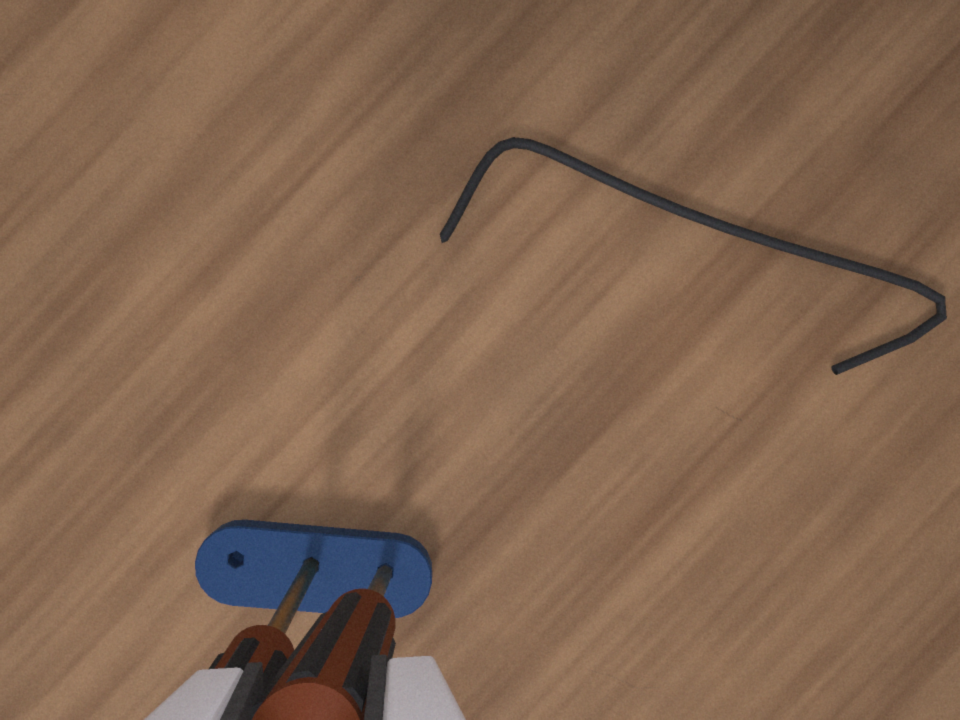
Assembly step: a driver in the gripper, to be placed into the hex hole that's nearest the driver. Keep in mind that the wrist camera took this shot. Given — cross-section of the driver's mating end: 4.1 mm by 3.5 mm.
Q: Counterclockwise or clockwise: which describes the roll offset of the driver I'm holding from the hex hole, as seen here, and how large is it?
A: Counterclockwise, 7°.
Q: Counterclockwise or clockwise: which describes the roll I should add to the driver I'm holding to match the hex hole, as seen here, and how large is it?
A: Clockwise, 7°.
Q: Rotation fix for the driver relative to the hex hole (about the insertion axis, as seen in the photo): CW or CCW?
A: CW
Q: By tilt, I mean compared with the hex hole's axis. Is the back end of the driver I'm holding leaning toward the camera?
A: Yes.
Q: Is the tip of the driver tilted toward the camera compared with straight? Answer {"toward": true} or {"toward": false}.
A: {"toward": false}
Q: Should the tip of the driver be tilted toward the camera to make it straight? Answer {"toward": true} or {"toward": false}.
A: {"toward": true}
